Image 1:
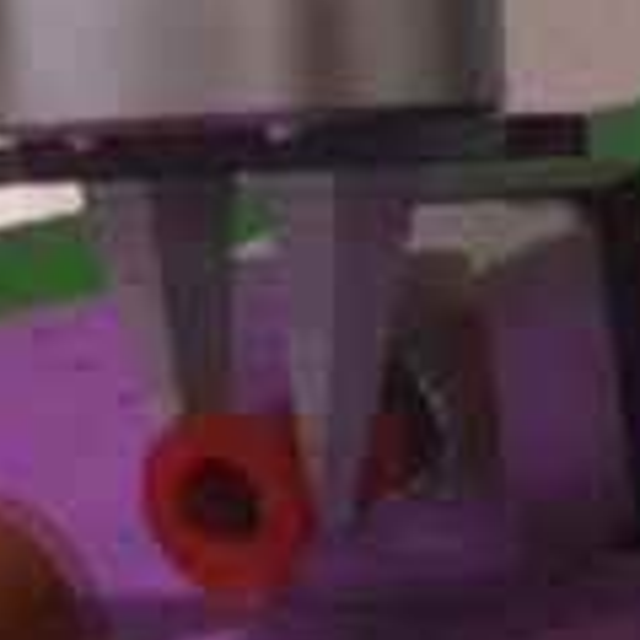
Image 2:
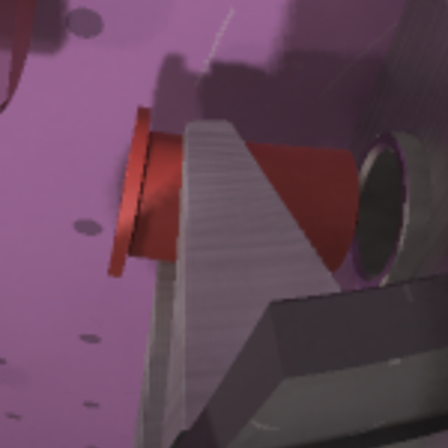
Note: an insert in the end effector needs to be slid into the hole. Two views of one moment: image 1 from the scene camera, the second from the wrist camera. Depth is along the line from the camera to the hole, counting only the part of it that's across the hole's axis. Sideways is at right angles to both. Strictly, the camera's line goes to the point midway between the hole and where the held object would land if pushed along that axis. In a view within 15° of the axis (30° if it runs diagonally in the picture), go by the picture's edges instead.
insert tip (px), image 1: [347, 441]
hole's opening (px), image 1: [370, 430]
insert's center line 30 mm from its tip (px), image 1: [229, 500]
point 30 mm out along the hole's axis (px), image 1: [255, 488]
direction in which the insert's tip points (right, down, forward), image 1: [0.54, -0.31, 0.78]
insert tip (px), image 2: [336, 211]
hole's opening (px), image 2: [374, 212]
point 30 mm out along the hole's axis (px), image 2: [181, 199]
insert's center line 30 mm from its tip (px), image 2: [140, 193]
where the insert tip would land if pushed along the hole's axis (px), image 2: [374, 212]
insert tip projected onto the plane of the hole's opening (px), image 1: [369, 430]
